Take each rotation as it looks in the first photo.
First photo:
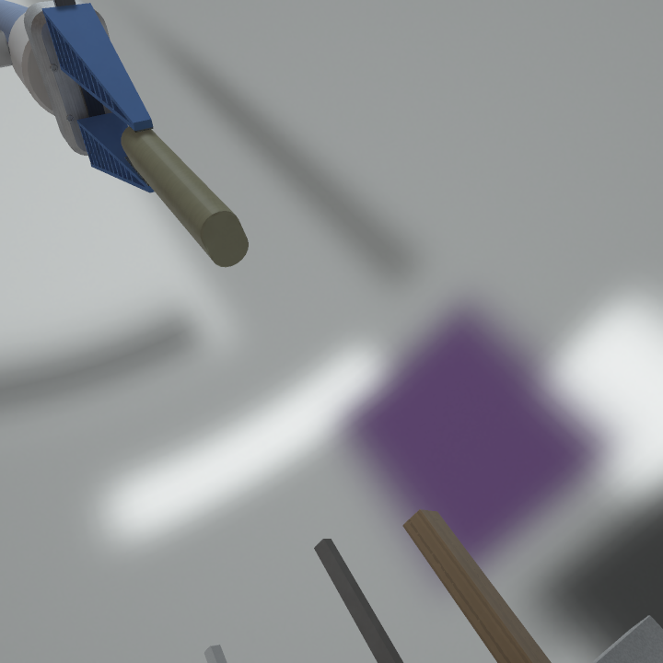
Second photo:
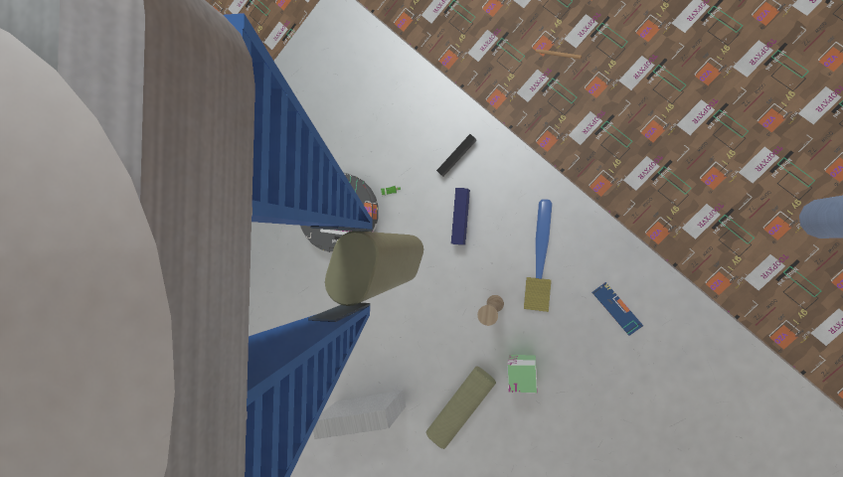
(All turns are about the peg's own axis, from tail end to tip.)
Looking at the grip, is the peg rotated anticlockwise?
Yes

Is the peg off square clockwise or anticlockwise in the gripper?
Anticlockwise
